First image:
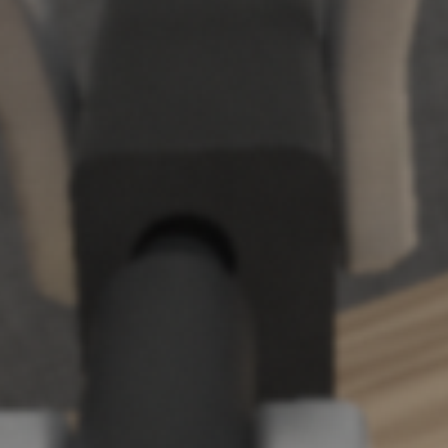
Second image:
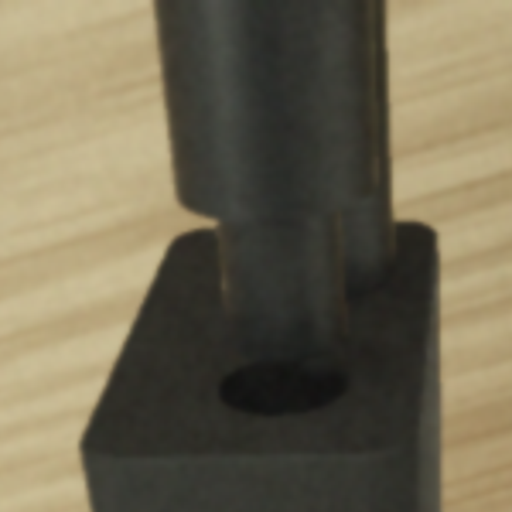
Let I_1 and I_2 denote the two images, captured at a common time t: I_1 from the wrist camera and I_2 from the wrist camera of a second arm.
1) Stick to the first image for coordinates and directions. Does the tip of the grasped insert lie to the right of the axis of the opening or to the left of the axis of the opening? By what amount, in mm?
0 mm

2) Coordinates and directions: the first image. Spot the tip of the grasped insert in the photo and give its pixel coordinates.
[177, 279]

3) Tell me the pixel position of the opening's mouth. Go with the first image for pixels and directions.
[183, 262]

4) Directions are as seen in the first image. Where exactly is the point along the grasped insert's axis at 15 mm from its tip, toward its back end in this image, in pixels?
[169, 374]

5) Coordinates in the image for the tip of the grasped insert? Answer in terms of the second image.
[287, 337]

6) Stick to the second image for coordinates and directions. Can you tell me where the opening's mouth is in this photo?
[284, 385]

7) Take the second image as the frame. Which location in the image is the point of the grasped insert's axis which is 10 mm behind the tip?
[273, 146]

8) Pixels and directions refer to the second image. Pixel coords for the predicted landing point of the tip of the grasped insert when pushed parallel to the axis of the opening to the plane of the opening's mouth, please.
[291, 384]

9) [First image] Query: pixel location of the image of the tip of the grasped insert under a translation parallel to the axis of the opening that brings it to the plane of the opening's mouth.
[178, 263]
